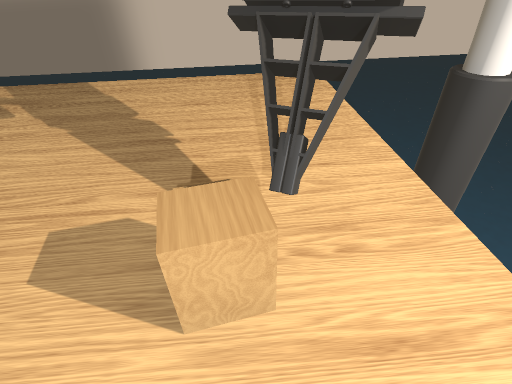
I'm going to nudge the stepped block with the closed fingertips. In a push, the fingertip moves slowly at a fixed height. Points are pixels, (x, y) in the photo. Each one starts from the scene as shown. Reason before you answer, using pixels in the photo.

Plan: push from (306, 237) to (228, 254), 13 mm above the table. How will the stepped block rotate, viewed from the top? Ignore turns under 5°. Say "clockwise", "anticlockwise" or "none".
Center of mass: (216, 243)
The line of the push goes through the center of mass.
That leaves almost no lever to turn it.
Answer: none

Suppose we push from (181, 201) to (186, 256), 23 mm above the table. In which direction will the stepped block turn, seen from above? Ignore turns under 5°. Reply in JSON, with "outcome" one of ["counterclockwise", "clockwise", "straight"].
Center of mass: (216, 243)
Looking along the push, its line passes 16 mm right of the center of mass.
Pushing on the right turns it counterclockwise.
Answer: {"outcome": "counterclockwise"}
